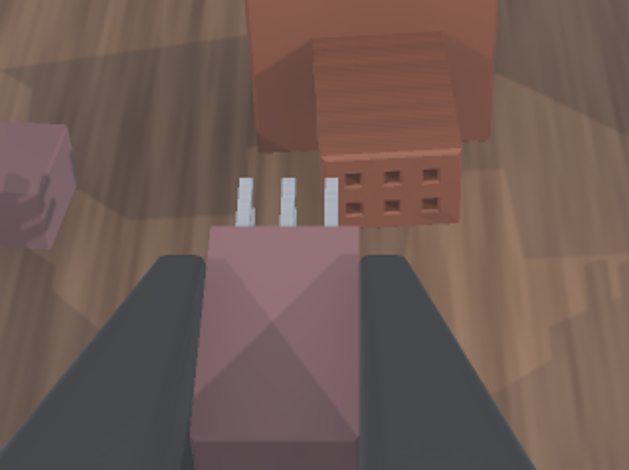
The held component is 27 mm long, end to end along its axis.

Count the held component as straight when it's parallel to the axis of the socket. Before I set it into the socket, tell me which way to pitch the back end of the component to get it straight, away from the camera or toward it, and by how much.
Toward the camera by 2°
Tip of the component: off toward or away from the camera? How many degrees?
Toward, 2°
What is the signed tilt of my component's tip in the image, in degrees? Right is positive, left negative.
4°
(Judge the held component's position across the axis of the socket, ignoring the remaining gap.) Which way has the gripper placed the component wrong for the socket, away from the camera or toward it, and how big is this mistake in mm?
Toward the camera, 7.2 mm.
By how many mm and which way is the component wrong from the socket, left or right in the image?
8.9 mm left
